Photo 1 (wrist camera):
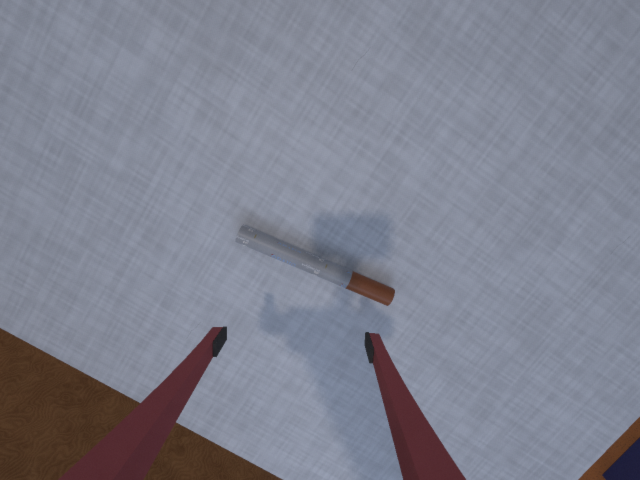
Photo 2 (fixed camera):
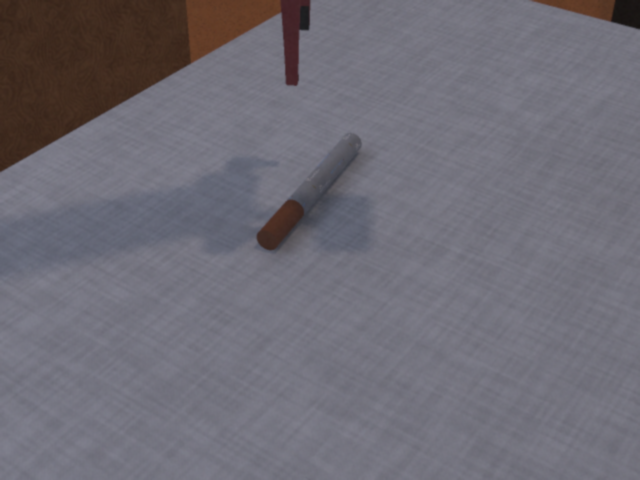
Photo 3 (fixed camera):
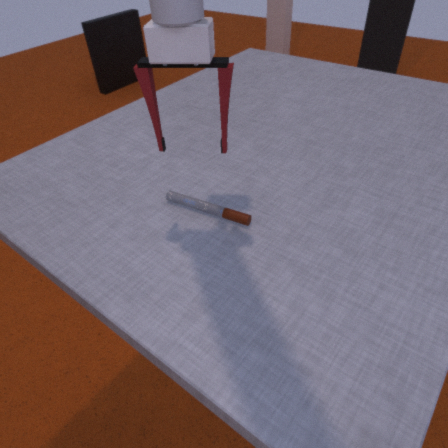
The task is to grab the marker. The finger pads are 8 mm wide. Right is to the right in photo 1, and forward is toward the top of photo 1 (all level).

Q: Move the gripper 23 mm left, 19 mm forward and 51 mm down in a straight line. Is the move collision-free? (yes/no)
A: yes
